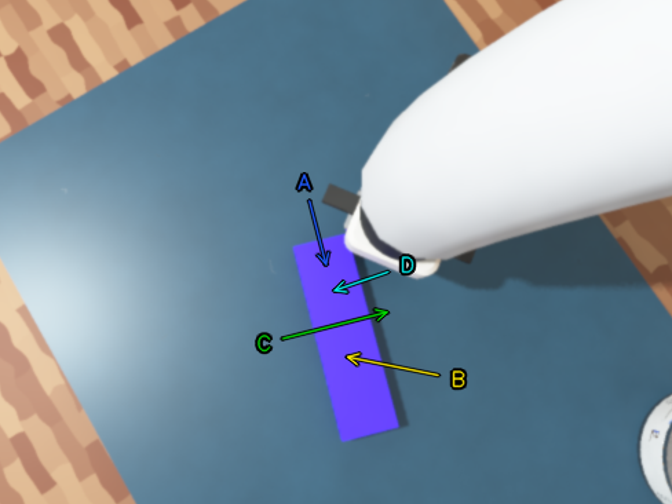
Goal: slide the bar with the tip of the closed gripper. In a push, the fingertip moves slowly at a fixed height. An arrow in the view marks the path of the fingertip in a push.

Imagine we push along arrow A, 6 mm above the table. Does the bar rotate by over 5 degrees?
No
